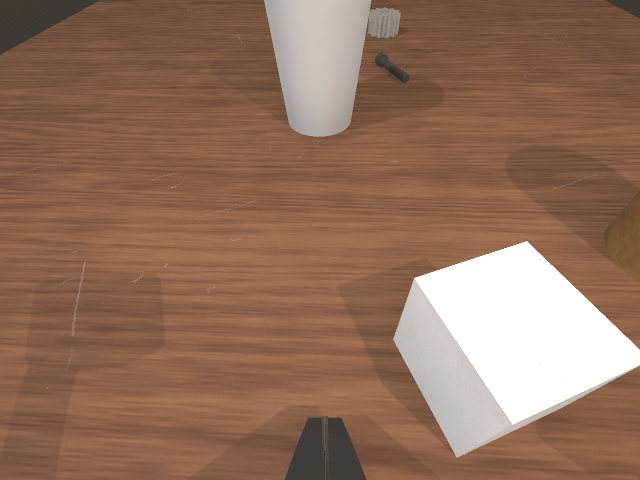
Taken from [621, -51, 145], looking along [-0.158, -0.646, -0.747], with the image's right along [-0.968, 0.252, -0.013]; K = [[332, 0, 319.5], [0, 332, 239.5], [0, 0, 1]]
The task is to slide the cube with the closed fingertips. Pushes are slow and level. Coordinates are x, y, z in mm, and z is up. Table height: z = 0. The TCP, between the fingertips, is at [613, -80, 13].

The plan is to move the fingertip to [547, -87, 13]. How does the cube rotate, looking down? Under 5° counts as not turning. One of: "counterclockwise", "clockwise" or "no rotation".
no rotation
